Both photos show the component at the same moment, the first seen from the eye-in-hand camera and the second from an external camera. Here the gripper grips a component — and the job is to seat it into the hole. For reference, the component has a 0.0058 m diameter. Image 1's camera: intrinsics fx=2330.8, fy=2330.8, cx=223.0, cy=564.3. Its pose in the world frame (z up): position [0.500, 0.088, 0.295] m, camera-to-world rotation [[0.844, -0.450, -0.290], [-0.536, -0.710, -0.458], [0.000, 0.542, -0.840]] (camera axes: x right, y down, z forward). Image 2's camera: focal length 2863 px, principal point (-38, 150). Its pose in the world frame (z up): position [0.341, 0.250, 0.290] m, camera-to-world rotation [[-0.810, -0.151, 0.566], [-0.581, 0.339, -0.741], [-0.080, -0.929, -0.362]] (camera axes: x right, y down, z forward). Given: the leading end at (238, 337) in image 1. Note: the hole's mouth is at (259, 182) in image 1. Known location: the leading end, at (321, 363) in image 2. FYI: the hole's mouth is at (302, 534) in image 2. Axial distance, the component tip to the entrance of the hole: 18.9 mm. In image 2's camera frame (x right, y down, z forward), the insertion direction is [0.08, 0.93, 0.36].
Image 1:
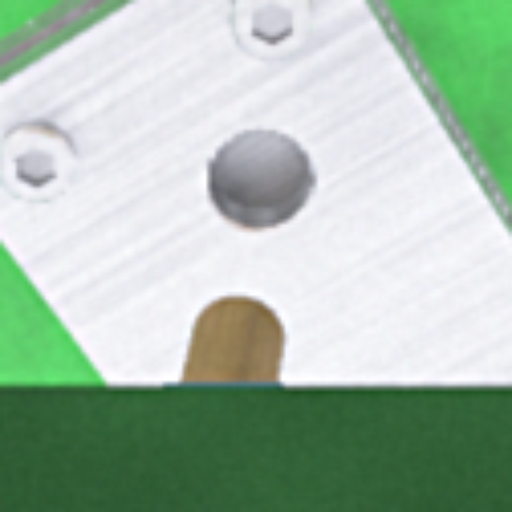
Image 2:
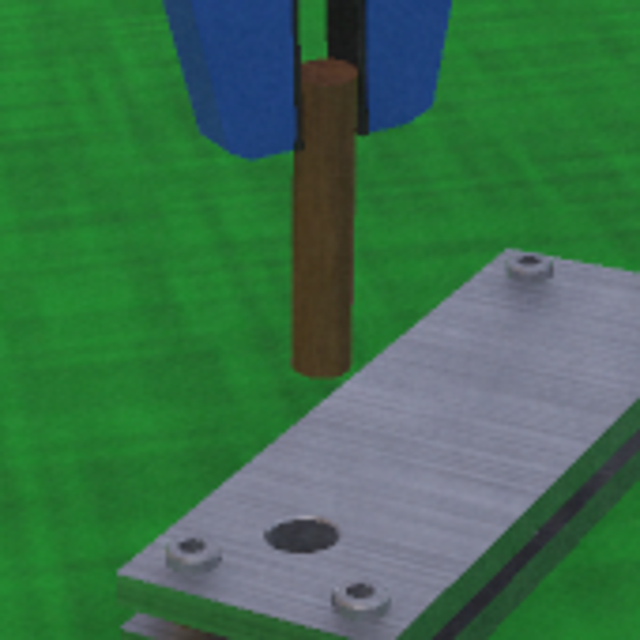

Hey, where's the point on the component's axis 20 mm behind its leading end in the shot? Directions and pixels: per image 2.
(324, 178)

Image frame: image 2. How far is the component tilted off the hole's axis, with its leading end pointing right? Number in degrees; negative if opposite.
-2.6

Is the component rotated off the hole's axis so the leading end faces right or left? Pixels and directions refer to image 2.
left

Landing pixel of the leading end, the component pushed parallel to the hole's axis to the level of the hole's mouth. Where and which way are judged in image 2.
(327, 535)

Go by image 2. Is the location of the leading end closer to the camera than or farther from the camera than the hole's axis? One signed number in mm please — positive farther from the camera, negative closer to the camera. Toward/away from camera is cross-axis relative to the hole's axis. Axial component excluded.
-0.4

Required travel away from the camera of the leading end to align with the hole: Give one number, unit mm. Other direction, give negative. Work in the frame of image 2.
0.4

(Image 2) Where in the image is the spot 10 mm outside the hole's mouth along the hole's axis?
(298, 444)

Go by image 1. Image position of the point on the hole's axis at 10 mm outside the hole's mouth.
(261, 245)

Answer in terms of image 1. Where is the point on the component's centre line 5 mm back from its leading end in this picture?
(230, 376)

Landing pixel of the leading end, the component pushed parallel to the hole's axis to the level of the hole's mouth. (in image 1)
(237, 209)

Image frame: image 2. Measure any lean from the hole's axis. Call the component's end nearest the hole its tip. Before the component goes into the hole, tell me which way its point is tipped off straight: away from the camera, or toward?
Away

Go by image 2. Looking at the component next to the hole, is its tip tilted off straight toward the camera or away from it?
Its tip is tilted off away from the camera.

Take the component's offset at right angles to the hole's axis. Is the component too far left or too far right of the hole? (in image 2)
right

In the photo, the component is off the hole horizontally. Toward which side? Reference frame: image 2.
The right side
